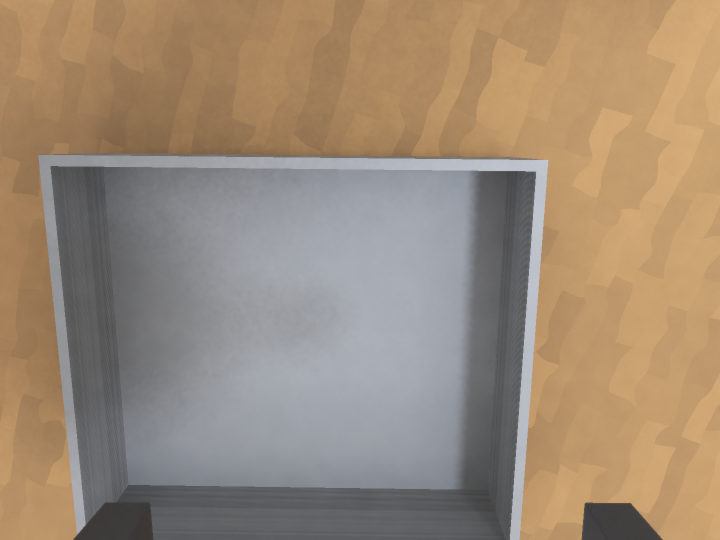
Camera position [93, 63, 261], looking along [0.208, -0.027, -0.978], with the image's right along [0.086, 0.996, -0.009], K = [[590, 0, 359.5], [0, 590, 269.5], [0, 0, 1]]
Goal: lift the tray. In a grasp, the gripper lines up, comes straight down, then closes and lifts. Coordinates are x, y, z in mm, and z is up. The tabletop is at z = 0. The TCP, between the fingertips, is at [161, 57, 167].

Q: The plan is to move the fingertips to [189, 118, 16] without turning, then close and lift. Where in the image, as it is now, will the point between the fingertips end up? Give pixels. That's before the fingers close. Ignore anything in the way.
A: [510, 355]

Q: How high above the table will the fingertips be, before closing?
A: 16 mm

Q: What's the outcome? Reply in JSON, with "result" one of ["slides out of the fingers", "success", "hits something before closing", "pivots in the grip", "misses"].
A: {"result": "success"}

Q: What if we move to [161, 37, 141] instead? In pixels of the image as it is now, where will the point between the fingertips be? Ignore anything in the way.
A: [277, 458]

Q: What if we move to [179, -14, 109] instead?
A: [124, 471]

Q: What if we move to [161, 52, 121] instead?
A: [345, 415]
